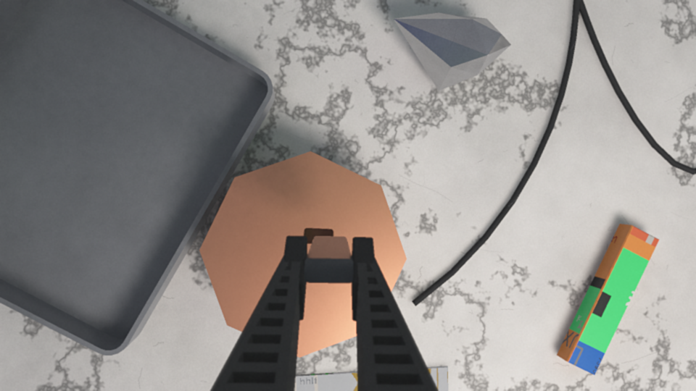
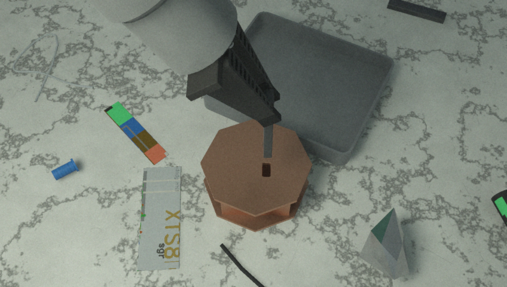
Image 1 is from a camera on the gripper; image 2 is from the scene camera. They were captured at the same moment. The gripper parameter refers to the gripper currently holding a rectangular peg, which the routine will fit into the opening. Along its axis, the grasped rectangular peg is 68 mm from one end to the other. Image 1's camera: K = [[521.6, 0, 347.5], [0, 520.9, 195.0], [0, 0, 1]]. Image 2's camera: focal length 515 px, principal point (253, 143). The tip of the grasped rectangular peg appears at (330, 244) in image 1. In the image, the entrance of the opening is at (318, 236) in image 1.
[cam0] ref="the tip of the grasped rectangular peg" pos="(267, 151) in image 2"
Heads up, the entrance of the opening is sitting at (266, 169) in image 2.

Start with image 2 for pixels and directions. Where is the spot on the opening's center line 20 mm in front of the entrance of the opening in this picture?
(266, 158)
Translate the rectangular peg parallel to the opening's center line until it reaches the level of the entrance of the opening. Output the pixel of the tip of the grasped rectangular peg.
(266, 172)
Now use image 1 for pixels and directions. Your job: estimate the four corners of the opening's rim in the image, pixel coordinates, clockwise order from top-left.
(304, 227), (333, 229), (332, 244), (303, 243)
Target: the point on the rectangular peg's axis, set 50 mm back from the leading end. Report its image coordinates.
(329, 261)
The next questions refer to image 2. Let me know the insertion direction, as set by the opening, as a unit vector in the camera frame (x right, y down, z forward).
[0.00, 0.53, 0.85]
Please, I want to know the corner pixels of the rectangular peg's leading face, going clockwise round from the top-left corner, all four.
(262, 144), (271, 144), (272, 157), (263, 158)
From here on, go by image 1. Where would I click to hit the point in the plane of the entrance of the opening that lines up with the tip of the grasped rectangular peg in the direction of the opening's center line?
(325, 236)
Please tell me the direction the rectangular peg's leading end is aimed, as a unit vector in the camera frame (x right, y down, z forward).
[-0.03, -0.02, 1.00]
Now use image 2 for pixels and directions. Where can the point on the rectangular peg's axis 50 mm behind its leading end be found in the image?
(268, 112)
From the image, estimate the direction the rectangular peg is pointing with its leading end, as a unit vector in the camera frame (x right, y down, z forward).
[0.00, 0.59, 0.81]
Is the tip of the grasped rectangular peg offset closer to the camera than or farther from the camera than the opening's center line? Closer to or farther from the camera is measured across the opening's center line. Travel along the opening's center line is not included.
closer
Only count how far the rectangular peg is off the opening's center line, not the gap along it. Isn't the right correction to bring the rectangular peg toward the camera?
No
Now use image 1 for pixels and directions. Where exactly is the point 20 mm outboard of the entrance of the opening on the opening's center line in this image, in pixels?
(320, 240)
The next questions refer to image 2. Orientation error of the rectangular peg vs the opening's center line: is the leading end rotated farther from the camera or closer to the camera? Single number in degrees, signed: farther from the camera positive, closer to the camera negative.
-4
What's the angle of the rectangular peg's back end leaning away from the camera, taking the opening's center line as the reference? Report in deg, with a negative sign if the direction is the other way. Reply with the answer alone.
4
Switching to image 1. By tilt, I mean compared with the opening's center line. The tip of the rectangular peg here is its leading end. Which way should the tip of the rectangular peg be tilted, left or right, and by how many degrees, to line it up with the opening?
Left, 4 degrees
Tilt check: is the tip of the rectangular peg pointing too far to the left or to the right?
right
